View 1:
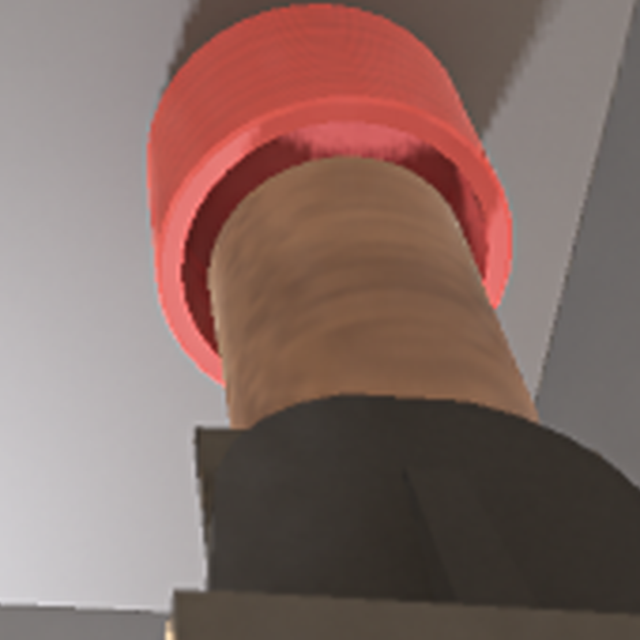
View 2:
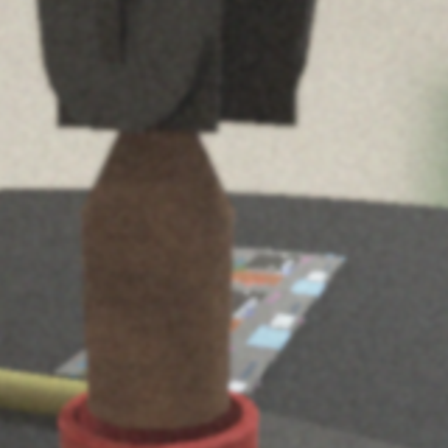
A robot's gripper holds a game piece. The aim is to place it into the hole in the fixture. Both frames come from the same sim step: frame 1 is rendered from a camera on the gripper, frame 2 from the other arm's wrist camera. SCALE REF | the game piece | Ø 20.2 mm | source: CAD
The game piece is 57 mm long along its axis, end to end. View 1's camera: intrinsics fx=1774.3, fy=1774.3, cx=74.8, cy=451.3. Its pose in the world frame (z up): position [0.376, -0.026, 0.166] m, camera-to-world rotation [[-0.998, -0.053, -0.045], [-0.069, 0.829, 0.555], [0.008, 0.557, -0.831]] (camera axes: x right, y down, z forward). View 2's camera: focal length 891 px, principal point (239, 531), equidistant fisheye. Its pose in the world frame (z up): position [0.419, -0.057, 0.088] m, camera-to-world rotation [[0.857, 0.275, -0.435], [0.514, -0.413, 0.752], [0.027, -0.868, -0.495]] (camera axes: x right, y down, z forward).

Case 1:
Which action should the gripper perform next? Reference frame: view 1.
It's lined up and straight, so slide it straight in.
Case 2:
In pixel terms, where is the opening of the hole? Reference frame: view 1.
(334, 265)
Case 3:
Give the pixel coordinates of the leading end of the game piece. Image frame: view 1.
(336, 271)
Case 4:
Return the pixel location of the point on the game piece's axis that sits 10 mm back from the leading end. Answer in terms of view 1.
(353, 334)
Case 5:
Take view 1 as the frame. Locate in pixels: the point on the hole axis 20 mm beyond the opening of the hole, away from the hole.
(371, 398)
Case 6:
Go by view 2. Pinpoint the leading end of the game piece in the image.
(158, 403)
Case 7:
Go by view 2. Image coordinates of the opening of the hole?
(158, 410)
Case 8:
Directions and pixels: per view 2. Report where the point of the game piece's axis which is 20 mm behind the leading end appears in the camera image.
(157, 266)
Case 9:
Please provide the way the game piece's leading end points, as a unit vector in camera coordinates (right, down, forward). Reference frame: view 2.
[-0.03, 0.87, 0.50]
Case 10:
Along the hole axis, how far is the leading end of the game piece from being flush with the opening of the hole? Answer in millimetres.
1 mm
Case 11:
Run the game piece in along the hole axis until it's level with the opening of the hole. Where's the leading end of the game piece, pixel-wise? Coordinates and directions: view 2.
(158, 410)
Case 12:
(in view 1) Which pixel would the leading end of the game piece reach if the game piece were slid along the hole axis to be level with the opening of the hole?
(334, 265)
